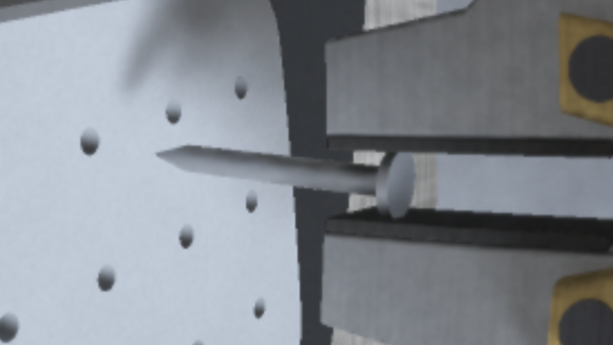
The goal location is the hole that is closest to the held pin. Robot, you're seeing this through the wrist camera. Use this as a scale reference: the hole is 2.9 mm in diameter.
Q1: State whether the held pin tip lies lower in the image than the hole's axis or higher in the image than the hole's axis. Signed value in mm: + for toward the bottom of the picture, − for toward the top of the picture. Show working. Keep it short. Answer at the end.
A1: Tip at [156, 154], hole at [89, 141]
Gap along the axis ≈ 7.4 mm
Pushed straight in, it lands at [98, 151]
Its miss has a component of 10.0 px toward the bottom of the picture
Scale that way ≈ 9.88 px/mm
Offset = 10.0 / 9.88 = 1.0 mm
Final answer: 1.0
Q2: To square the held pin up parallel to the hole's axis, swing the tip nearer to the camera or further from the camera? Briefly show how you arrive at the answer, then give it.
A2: Tip at [156, 154]
20 mm back along its center line: [337, 176]
If it were straight, that would be at [343, 162]
The difference has a component of 4.2 px nearer to the camera
At about 5.06 px/mm, that's 4.2 / 5.06 = 0.8 mm
Its back end leans asin(0.8 / 20) = 2° that way, so its tip points further from the camera
Final answer: Nearer
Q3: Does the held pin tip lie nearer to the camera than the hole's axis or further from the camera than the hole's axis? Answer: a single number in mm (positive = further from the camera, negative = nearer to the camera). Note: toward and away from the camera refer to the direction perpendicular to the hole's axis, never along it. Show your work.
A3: Tip at [156, 154], hole at [89, 141]
Gap along the axis ≈ 7.4 mm
Pushed straight in, it lands at [98, 151]
Its miss has a component of 8.9 px further from the camera
Scale that way ≈ 6.41 px/mm
Offset = 8.9 / 6.41 = 1.4 mm
Final answer: 1.4
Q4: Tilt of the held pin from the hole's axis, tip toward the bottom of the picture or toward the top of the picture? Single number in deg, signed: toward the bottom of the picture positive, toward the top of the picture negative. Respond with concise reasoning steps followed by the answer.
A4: Tip at [156, 154]
20 mm back along its center line: [337, 176]
If it were straight, that would be at [343, 162]
The difference has a component of 13.8 px toward the bottom of the picture
At about 11.88 px/mm, that's 13.8 / 11.88 = 1.2 mm
Its back end leans asin(1.2 / 20) = 3° that way, so its tip points toward the top of the picture
Final answer: -3
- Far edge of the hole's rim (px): [99, 141]
